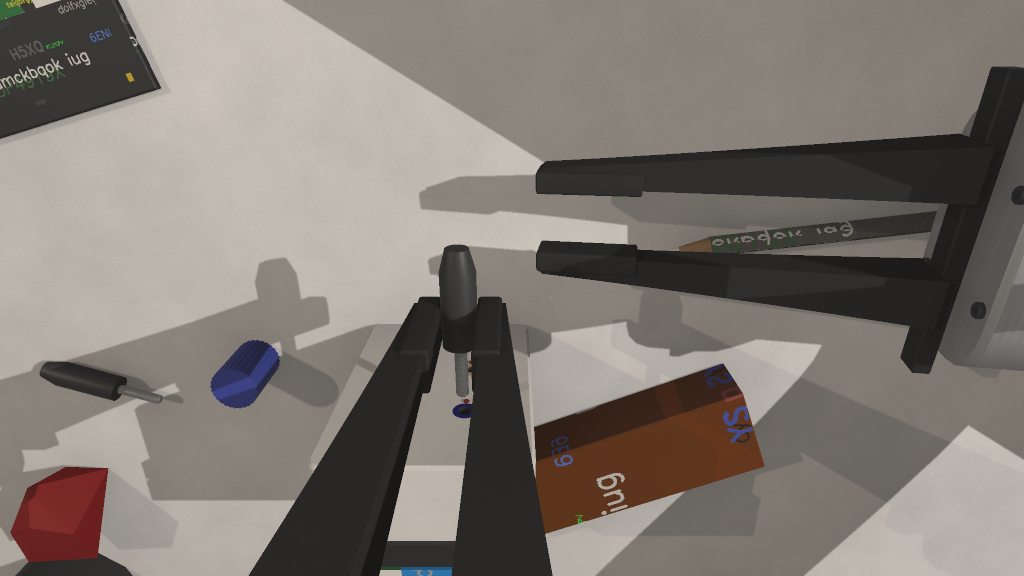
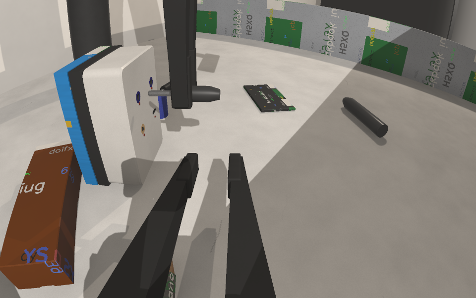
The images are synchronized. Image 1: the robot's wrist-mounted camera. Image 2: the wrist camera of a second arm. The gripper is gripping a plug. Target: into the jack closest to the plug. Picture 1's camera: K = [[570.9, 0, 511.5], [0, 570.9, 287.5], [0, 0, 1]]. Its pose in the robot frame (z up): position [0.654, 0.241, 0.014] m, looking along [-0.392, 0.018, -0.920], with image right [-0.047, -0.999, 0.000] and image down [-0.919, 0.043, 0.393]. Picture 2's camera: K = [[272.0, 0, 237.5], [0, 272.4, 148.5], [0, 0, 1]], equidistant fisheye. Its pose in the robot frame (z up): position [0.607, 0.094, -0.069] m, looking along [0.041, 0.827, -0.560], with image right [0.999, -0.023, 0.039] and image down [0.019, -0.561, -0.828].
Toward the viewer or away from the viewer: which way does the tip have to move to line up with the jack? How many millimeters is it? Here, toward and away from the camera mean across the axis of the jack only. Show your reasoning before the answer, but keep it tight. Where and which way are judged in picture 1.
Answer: Picture 1: tip at [462, 394], jack at [465, 410]
Picture 2: tip at [148, 93], jack at [138, 97]
Let g be the gap along the axis, d the offset away from picture 1's camera, and s the offset to the right in picture 1
s ≈ -0.6 mm
In picture 1 it looks 5.0 mm out along the axis: 0.82 g + 0.58 d = 5.0
In picture 2 it looks -2.4 mm across the axis (down is positive): 0.87 d + 0.49 s = -2.4
Solving: g = 7.8 mm, d = -2.4 mm
=> 2.4 mm away

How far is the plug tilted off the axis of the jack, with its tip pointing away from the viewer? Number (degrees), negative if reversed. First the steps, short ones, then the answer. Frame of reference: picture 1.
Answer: Tip at [462, 394]
30 mm back along its center line: [459, 308]
If it were straight, that would be at [459, 308]
The difference has a component of 0.2 px toward the viewer
At about 1.44 px/mm, that's 0.2 / 1.44 = 0.1 mm
Its rear end leans asin(0.1 / 30) = 0° that way
=> 0
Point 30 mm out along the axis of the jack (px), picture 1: [462, 328]
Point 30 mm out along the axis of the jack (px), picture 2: [180, 97]
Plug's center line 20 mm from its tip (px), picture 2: [176, 93]
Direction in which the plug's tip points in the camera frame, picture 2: [-1.00, -0.04, 0.00]
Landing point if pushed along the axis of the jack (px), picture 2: [138, 93]
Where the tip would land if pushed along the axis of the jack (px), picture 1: [463, 415]

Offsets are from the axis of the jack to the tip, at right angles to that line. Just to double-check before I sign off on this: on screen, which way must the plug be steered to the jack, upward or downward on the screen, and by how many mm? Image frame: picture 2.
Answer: Downward, 2.5 mm

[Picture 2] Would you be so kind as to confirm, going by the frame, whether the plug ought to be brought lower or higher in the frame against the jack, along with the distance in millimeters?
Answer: Lower, 2.5 mm

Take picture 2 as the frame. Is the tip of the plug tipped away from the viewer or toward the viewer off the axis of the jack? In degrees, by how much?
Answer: 0 deg
